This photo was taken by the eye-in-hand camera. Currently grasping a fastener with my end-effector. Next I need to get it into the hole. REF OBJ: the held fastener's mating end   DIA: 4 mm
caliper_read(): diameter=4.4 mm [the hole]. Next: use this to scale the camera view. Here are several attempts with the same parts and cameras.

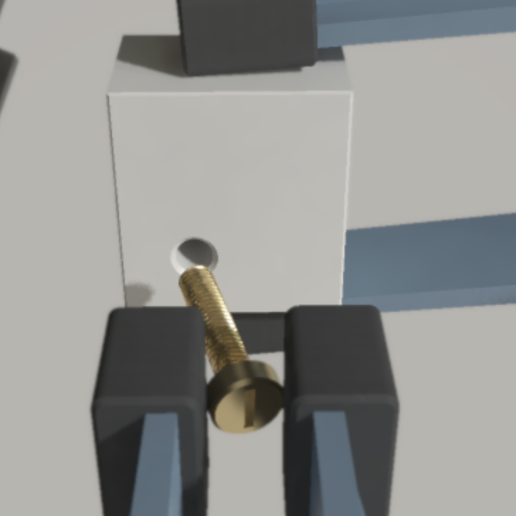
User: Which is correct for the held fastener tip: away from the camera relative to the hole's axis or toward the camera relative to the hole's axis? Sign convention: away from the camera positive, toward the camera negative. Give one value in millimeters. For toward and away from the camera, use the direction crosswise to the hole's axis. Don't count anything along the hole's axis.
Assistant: -1

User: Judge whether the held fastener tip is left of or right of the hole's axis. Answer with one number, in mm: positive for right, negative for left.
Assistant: 0

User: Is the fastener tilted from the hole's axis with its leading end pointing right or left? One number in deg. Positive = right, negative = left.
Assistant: -17
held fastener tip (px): (195, 279)

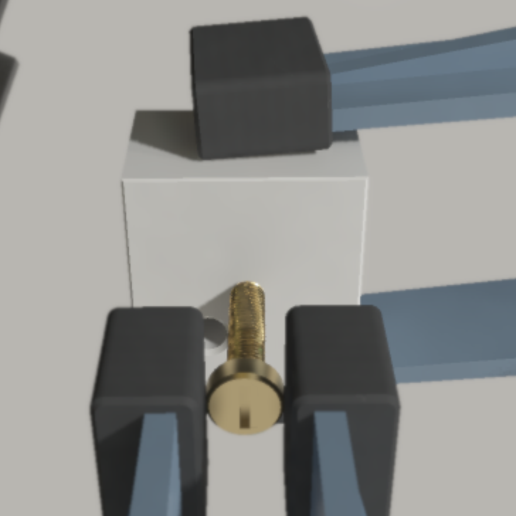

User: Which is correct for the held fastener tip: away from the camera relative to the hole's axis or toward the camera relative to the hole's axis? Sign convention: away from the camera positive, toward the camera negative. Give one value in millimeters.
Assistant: -6

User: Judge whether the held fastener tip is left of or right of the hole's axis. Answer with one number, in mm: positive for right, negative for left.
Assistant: 4

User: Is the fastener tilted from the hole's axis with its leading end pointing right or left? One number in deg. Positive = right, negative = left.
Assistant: 1
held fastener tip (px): (247, 295)

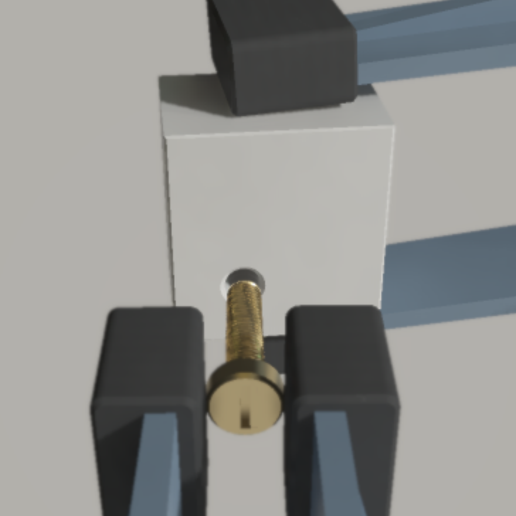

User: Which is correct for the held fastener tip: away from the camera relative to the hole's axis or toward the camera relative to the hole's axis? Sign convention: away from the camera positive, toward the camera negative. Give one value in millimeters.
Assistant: -4

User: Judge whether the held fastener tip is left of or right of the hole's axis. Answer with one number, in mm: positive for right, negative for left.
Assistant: 0

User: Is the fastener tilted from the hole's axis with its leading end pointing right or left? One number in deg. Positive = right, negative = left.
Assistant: 6
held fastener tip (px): (244, 295)

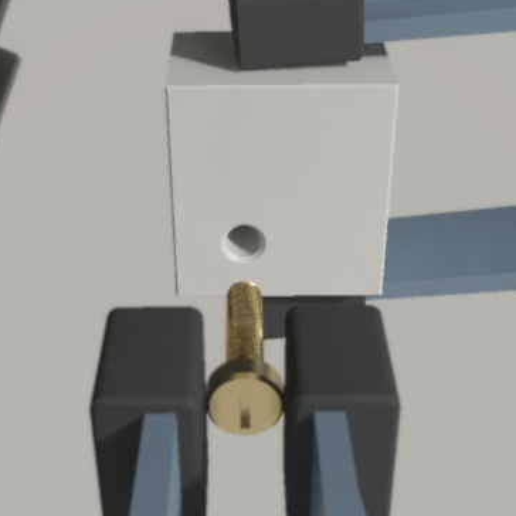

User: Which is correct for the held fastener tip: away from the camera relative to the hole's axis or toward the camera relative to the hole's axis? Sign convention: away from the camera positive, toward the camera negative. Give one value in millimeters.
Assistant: 0

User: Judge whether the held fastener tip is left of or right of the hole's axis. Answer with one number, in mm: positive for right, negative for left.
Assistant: 0

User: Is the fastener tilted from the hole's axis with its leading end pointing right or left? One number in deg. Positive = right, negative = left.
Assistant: 0
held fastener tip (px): (244, 295)
